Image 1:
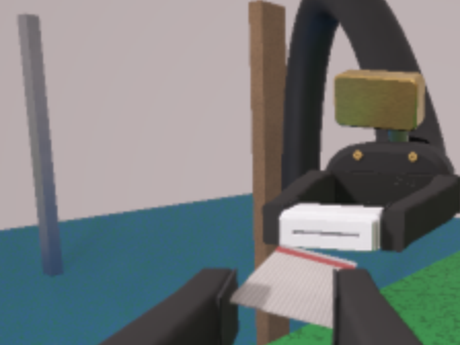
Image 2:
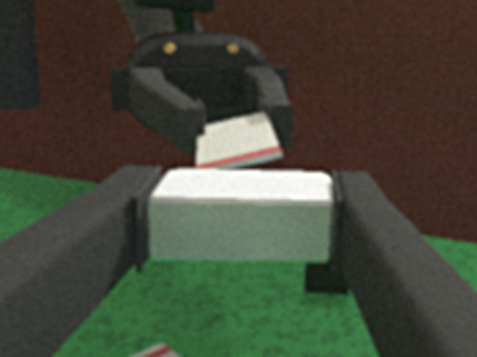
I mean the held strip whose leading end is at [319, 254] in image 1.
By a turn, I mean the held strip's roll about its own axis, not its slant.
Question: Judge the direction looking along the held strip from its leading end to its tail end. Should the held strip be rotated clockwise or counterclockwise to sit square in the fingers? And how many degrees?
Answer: 13° clockwise

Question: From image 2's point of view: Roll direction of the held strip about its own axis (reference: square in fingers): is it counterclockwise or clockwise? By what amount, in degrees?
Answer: 13° counterclockwise

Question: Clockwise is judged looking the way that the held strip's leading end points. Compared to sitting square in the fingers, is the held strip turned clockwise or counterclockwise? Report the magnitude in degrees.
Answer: 13° clockwise
